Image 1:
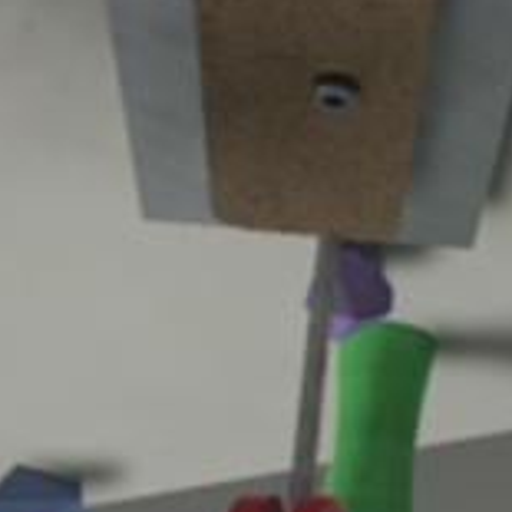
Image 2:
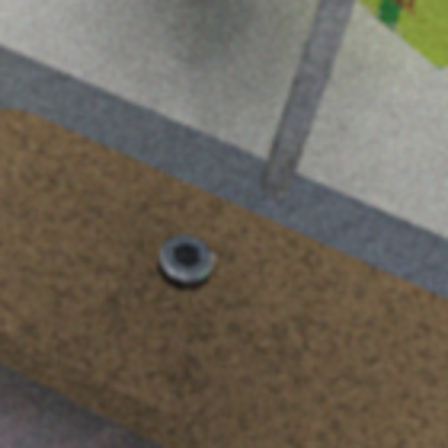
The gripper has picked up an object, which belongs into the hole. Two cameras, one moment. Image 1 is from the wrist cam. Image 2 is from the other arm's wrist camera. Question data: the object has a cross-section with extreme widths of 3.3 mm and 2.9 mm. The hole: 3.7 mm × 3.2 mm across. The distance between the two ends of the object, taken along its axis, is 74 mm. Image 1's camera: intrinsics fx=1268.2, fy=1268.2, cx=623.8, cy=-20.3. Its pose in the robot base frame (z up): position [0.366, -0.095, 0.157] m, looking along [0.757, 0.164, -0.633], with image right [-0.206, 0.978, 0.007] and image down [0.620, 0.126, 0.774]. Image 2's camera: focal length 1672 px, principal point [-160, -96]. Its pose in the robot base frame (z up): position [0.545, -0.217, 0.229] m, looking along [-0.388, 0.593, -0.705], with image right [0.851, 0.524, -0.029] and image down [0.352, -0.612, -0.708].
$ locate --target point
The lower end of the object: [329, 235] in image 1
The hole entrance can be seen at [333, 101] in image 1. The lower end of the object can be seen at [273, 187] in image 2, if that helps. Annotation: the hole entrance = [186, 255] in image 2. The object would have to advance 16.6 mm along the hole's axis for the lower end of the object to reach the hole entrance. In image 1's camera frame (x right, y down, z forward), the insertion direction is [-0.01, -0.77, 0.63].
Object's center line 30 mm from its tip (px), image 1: [304, 464]
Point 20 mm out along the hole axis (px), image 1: [311, 231]
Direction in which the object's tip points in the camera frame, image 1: [-0.04, -0.80, 0.60]
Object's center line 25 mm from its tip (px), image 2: [325, 37]
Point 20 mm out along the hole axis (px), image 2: [208, 153]
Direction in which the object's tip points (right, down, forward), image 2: [-0.02, 0.72, 0.69]
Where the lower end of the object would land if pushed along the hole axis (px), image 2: [252, 270]
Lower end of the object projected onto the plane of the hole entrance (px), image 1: [345, 131]

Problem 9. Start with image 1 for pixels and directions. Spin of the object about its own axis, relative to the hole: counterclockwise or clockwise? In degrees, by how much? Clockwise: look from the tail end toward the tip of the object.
Can't tell exactly from this view: somewhere between 22° clockwise and 10° counterclockwise. A closer look or another angle would help.

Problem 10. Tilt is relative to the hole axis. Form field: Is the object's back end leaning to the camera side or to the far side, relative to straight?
The back end leans 2° to the far side.

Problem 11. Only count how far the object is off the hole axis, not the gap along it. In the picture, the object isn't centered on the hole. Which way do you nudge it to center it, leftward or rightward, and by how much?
Leftward, 2 mm

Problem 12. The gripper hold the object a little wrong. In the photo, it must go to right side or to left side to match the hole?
Left side

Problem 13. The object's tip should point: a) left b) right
b

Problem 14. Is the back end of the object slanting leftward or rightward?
It slants rightward.

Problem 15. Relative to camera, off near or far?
Far

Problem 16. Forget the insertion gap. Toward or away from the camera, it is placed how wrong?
Too far away from the camera

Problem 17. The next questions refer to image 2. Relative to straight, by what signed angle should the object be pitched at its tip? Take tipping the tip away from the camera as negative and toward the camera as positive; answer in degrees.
-2°

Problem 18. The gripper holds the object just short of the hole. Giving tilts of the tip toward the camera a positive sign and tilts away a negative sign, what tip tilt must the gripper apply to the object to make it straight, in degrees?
-2°
